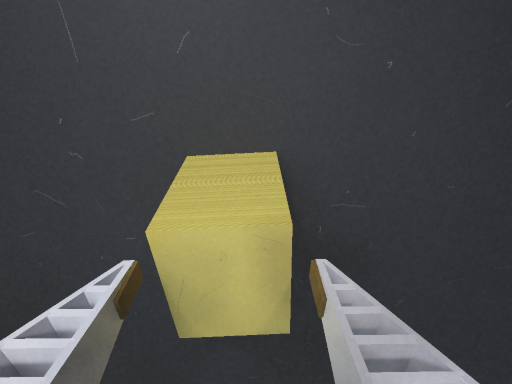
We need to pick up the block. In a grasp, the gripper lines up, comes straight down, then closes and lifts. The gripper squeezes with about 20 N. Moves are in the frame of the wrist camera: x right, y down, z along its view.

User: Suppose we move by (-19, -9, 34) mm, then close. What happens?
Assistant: A finger hits the block on the way in.

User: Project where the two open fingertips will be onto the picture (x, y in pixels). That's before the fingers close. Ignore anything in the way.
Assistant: (132, 232) and (259, 232)

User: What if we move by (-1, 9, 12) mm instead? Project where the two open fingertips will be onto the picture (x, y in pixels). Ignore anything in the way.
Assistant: (150, 281) and (300, 280)

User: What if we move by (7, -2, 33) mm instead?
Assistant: (182, 247) and (310, 246)

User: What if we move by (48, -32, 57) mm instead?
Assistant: (260, 188) and (369, 188)

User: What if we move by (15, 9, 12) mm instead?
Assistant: (187, 281) and (338, 280)
